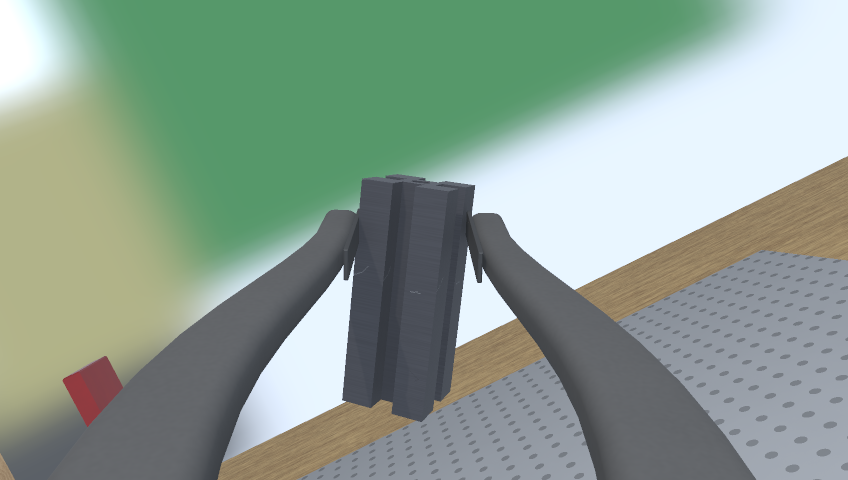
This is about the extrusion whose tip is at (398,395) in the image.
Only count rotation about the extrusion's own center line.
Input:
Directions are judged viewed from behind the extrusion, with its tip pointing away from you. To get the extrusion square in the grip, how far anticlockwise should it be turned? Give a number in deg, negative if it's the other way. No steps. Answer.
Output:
22
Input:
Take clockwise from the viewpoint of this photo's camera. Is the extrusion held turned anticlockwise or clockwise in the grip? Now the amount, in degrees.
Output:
clockwise, 22°
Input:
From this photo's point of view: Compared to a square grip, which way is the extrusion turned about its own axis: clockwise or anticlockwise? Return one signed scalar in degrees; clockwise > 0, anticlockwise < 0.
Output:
22
